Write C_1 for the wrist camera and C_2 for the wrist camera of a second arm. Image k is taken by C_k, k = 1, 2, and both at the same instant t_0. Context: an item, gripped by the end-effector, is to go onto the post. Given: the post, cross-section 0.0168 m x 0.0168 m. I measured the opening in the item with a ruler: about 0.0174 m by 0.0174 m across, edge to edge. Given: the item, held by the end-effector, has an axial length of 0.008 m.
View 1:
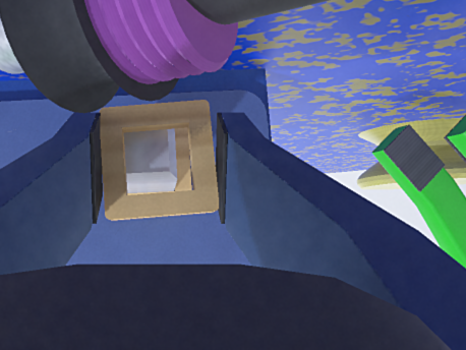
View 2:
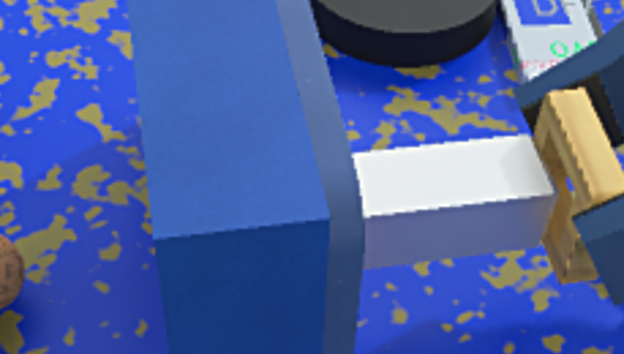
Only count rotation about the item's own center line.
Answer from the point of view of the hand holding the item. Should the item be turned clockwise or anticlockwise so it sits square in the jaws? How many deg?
Clockwise, 5°
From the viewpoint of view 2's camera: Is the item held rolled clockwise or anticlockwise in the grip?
Clockwise
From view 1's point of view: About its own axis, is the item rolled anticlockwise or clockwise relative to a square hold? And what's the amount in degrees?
Anticlockwise, 5°
